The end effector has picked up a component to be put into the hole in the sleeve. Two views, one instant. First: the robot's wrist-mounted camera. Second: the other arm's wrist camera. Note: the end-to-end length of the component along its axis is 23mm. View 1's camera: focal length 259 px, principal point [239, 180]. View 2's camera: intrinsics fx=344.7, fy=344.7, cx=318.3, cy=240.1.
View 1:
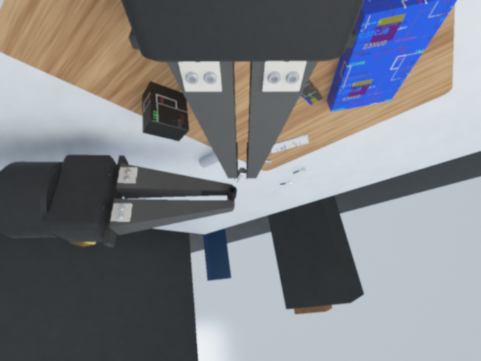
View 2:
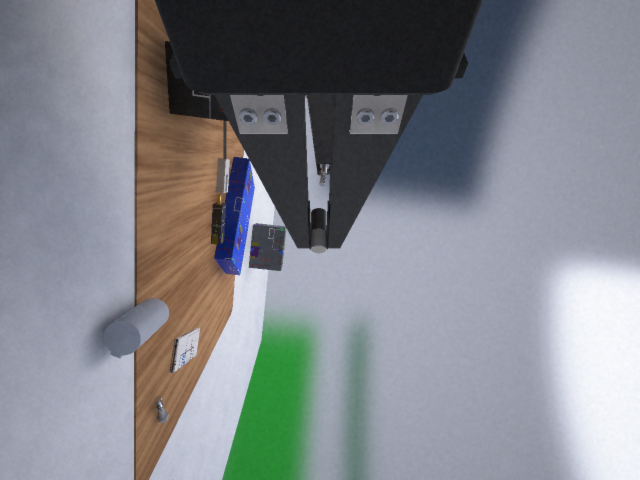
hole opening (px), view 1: [232, 190]
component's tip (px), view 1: [236, 180]
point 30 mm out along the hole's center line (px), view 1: [233, 175]
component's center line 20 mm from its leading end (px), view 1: [241, 172]
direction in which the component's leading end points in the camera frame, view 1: [-0.24, 0.36, 0.90]
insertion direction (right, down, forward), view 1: [-0.07, 0.45, 0.89]
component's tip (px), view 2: [322, 184]
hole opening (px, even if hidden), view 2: [318, 212]
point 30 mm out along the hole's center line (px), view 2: [318, 175]
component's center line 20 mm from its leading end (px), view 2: [324, 166]
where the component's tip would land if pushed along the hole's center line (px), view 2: [322, 214]
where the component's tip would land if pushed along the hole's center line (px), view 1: [234, 192]

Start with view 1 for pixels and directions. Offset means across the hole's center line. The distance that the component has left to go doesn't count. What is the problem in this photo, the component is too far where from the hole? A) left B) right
B

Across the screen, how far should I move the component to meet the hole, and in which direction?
3 mm to the left

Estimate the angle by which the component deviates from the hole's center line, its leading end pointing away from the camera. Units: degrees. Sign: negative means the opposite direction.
4

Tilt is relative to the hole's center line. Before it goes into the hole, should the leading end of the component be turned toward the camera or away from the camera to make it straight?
toward

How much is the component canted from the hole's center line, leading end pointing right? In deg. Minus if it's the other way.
-11

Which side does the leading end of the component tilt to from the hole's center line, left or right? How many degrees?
left, 11°

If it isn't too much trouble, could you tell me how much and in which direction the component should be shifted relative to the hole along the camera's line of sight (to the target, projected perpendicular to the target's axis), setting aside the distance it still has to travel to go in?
2 mm away from the camera

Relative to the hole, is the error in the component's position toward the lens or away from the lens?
Toward the lens
